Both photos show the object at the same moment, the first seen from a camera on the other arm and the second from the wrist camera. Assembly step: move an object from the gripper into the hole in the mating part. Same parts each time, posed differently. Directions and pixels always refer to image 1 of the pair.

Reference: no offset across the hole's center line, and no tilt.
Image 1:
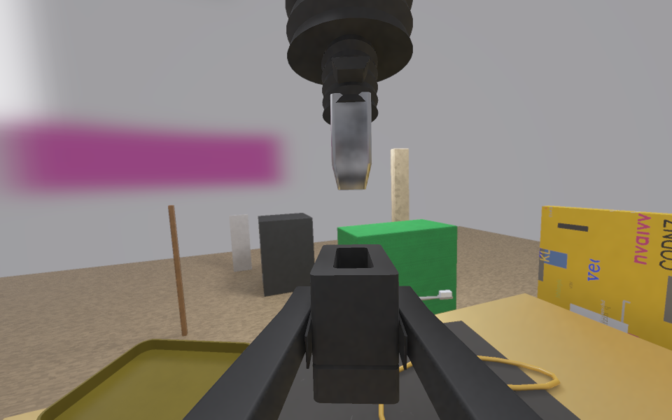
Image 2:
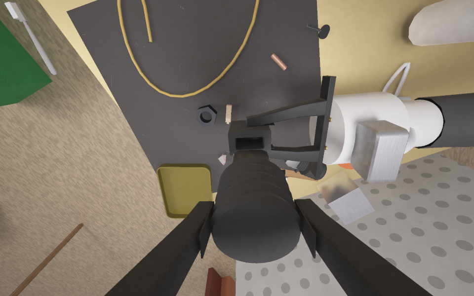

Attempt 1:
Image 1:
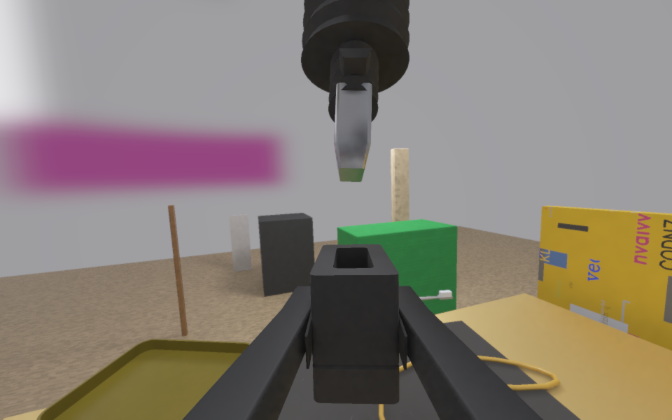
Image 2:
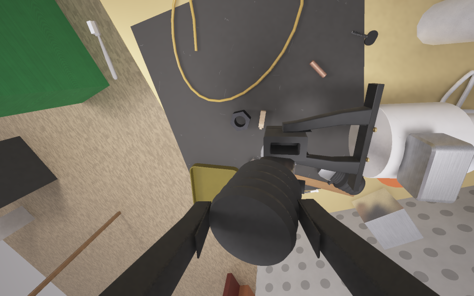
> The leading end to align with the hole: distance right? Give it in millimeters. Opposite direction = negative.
0.0

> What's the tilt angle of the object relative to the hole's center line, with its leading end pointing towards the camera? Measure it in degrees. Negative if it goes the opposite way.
10

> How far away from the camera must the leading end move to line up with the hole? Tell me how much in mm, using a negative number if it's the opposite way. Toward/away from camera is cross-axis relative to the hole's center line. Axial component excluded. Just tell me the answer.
-6.5

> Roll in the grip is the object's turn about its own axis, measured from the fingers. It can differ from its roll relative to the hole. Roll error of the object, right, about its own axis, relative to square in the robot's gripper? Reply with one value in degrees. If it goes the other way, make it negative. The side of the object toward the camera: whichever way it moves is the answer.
-1
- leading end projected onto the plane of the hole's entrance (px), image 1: [352, 252]

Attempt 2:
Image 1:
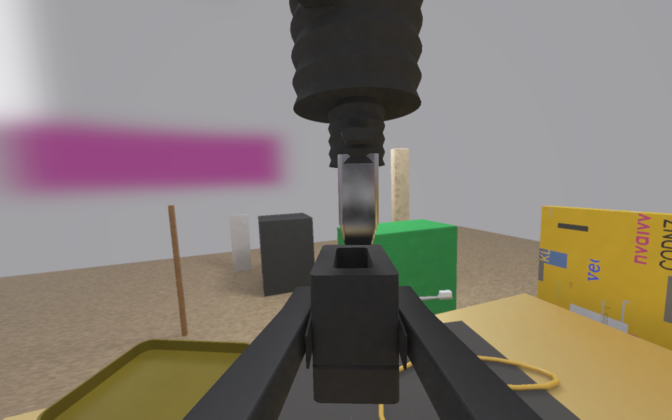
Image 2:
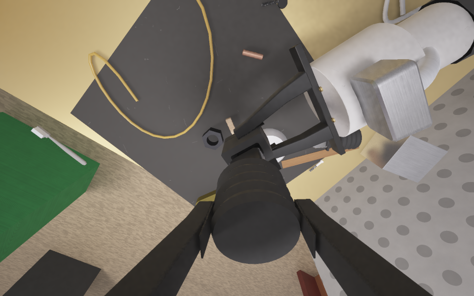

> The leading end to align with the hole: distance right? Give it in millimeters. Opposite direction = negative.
-2.0

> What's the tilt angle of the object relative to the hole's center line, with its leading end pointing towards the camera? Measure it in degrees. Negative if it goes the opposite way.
-3

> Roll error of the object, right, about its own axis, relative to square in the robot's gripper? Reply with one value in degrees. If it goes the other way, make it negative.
28
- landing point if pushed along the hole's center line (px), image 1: [357, 256]

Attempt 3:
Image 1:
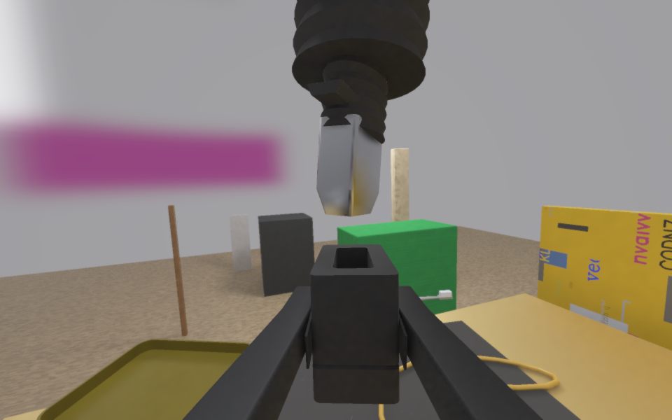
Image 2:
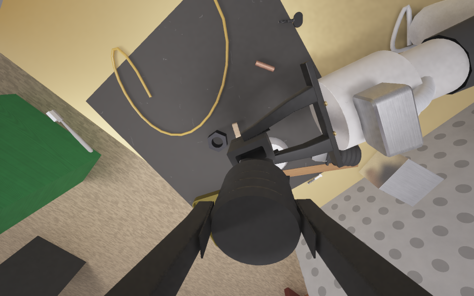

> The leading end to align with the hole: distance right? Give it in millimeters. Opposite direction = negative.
0.7

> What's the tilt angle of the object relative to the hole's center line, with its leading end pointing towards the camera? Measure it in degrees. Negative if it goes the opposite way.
1

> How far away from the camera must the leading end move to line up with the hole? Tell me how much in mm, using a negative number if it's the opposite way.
5.9

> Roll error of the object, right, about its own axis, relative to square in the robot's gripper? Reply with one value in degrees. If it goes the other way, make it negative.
0
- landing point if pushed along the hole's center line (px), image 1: [350, 260]

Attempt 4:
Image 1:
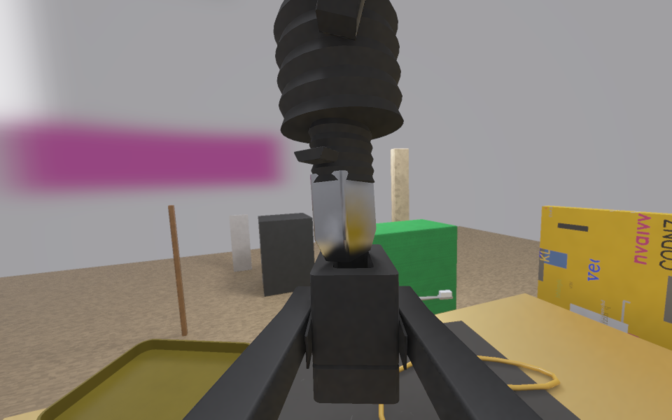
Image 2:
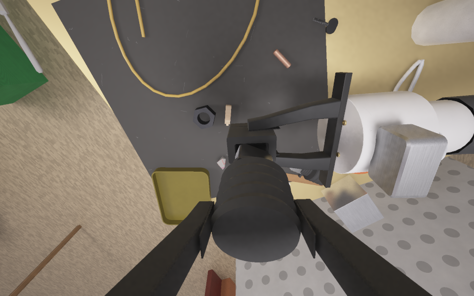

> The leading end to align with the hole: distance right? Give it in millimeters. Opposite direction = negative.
1.1

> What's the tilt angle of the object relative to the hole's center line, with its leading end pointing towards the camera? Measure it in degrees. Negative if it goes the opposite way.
2

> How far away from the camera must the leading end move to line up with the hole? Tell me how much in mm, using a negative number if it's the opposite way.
1.8

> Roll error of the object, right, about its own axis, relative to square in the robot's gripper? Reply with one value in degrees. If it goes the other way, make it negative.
-25
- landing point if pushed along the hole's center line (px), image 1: [349, 257]

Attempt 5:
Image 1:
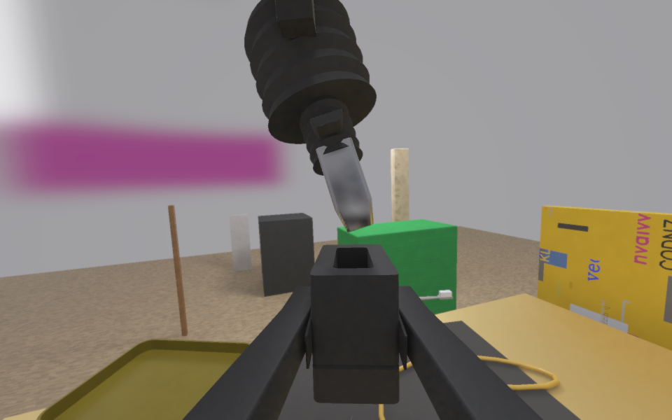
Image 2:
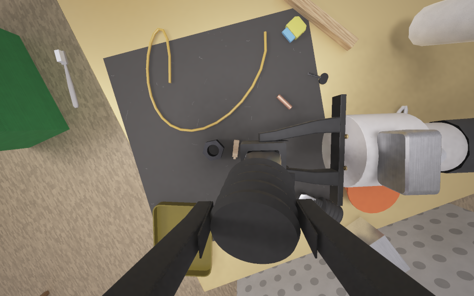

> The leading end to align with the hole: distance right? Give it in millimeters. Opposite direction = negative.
-3.0

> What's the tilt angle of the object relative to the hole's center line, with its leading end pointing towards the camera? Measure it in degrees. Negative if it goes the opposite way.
9

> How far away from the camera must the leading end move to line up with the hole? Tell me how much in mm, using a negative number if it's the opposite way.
-0.4

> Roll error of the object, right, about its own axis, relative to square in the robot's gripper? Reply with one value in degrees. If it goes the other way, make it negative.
1
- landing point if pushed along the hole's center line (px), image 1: [360, 256]
